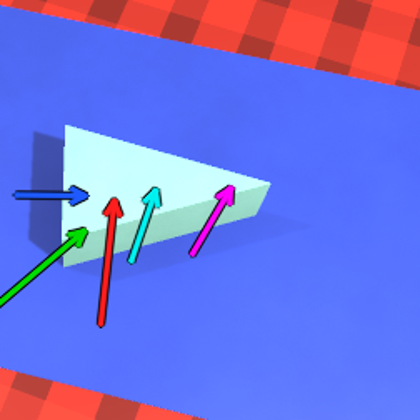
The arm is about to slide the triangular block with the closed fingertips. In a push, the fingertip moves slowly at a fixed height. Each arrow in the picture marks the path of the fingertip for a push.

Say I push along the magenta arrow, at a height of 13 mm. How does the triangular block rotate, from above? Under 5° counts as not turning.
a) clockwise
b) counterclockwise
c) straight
b
